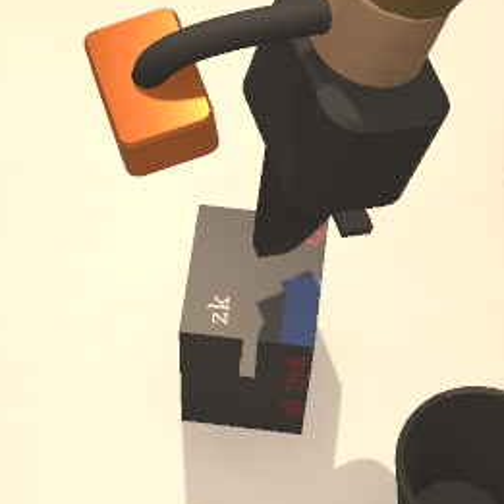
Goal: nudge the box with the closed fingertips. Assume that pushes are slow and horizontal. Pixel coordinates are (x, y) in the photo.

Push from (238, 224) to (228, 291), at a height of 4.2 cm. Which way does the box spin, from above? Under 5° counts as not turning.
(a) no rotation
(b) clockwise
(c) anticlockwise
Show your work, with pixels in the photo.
In the photo, it goes mostly down.
The center of mass is at (252, 323). Projected to the push's height, it's at (251, 330).
The push's line passes left of the center of mass.
Pushing down, left of the center of mass, turns it counterclockwise.
Answer: c
